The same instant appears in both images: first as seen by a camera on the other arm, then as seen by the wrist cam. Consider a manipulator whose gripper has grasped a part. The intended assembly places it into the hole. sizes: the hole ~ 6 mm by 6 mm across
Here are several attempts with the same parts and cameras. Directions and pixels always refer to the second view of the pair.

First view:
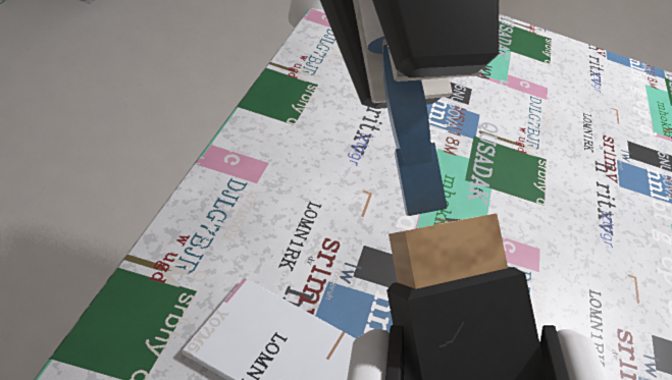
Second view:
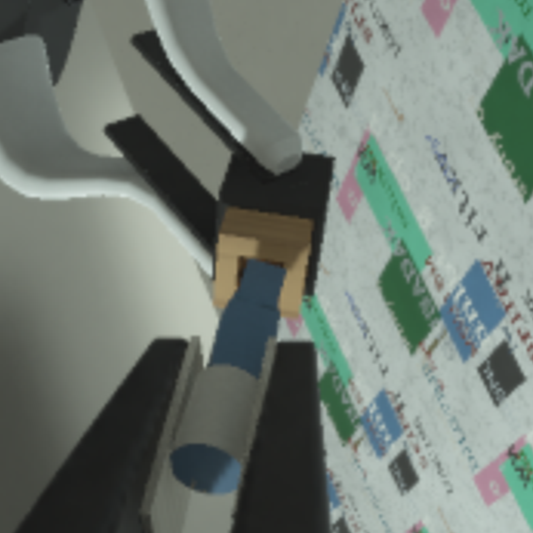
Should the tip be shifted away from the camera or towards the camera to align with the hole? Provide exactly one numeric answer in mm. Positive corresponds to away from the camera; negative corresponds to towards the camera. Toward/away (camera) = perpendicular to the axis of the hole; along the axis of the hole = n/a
1
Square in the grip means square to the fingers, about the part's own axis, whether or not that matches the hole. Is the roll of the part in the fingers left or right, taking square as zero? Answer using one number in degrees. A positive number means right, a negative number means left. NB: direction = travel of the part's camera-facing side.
18
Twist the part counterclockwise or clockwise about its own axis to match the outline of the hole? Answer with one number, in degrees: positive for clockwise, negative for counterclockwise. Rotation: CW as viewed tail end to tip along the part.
-9
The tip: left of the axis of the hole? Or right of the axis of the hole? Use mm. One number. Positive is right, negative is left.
1
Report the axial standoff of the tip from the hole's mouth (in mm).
2 mm

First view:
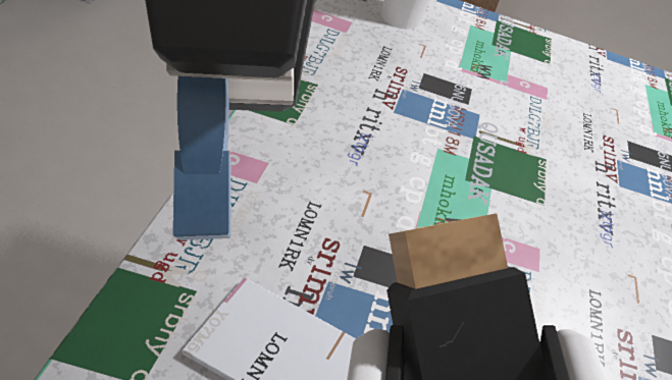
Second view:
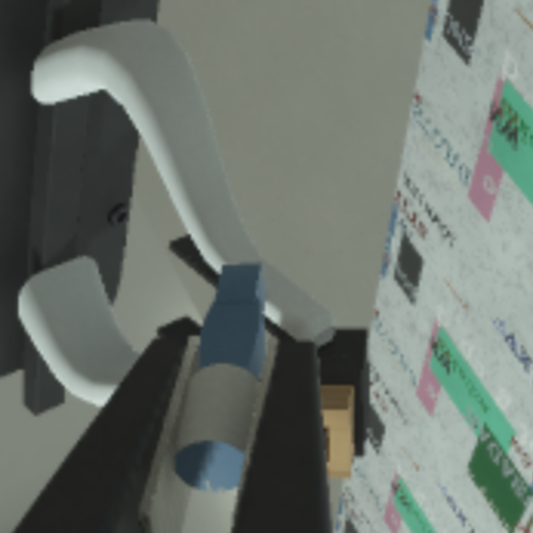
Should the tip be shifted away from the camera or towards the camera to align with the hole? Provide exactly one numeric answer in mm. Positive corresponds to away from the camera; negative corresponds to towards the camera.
25
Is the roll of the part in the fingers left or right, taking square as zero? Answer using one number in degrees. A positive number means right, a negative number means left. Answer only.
-4
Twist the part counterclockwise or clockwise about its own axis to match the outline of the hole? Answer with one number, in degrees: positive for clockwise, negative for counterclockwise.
5
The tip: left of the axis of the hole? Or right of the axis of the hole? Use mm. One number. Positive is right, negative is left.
-15
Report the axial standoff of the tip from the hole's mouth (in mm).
3 mm

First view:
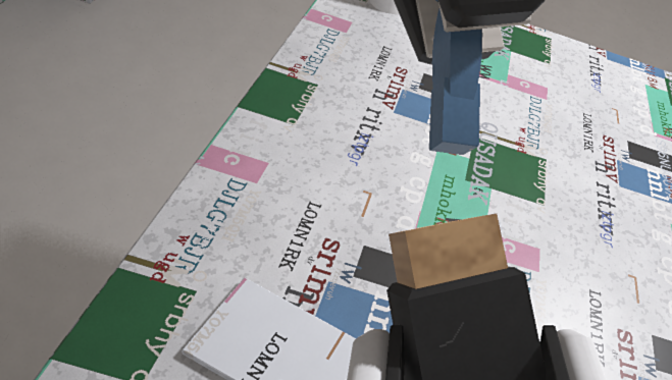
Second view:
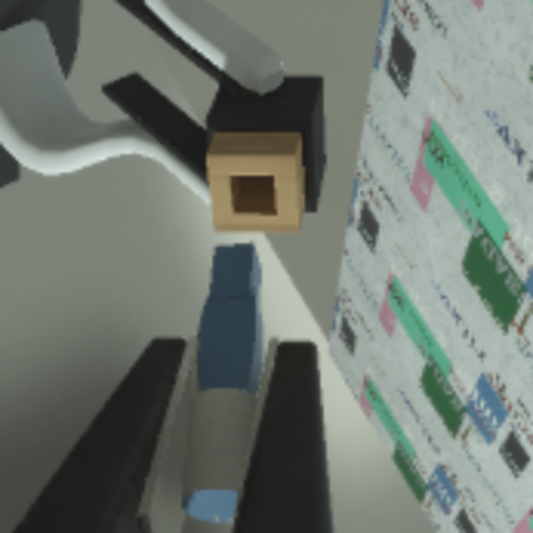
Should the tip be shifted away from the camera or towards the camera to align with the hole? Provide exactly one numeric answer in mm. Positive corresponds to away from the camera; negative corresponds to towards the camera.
-4
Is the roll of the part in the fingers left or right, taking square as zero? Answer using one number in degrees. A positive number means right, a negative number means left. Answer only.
-5
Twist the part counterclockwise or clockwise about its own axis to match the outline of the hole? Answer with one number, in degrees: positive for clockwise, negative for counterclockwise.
6
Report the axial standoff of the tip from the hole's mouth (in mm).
10 mm

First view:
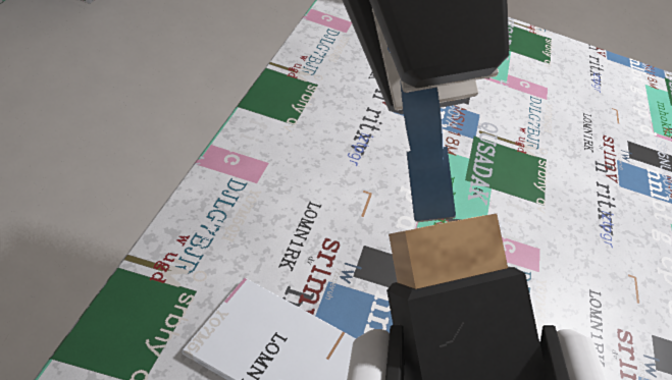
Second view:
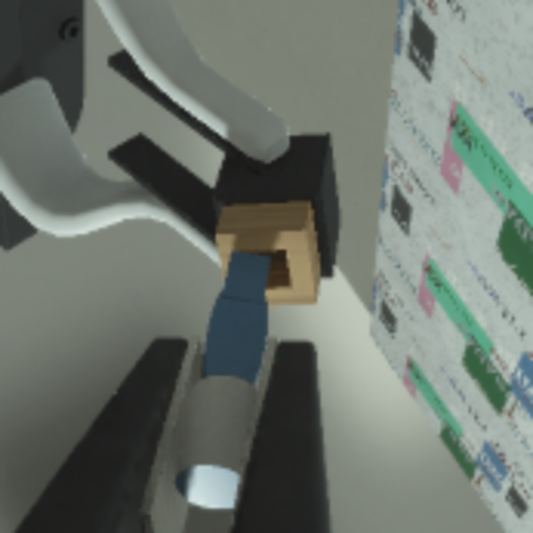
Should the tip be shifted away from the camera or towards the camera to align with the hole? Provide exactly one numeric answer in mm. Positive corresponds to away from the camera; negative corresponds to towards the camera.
0
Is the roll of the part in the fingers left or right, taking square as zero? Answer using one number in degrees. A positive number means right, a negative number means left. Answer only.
13
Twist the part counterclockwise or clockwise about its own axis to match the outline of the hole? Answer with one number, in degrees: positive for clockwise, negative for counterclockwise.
-17
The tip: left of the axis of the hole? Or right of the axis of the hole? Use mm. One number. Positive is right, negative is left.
-2
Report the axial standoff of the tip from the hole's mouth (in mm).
1 mm

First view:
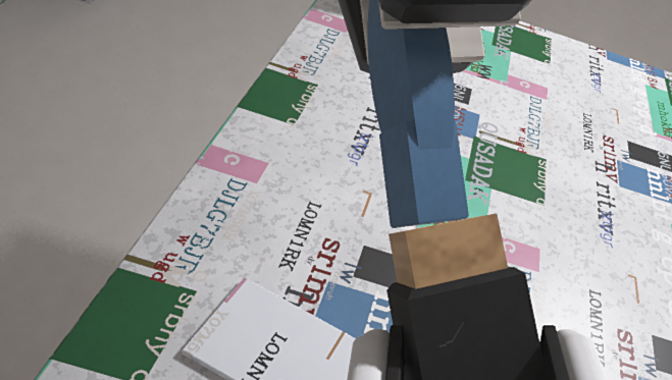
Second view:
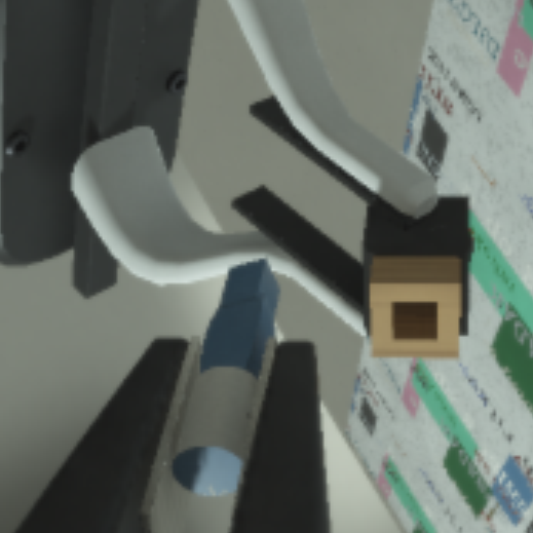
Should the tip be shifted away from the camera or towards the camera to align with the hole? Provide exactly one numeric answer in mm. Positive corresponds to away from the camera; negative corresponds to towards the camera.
3
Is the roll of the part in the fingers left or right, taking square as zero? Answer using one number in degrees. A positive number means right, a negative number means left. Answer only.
-17
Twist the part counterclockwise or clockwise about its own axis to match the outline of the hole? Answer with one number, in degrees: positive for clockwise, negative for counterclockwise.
17
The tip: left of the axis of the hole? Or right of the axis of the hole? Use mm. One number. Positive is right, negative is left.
-22
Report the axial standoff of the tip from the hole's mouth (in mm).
0 mm

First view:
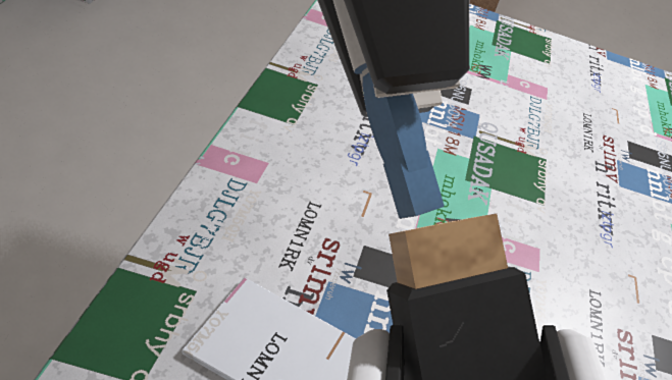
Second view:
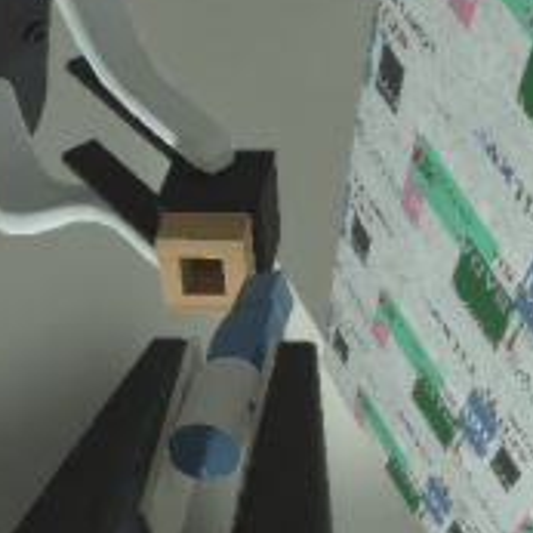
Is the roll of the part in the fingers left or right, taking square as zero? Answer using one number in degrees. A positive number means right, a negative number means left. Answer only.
-17
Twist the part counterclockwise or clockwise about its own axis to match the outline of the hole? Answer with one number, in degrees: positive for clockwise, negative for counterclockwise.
17
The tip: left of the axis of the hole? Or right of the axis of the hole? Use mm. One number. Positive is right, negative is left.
9
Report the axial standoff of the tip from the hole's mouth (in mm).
2 mm
